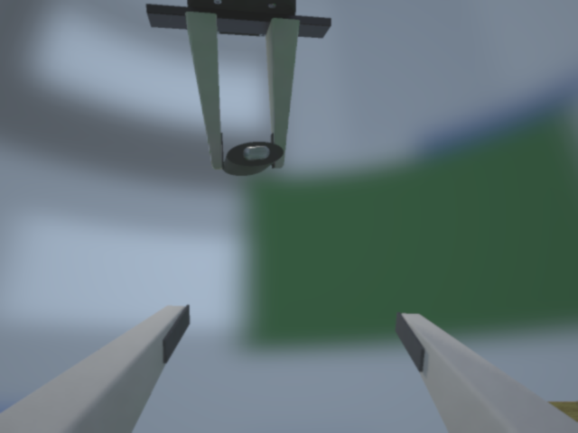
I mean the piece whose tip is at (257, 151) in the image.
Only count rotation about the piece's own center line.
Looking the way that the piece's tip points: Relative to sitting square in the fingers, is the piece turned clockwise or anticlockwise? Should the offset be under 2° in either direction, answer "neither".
clockwise
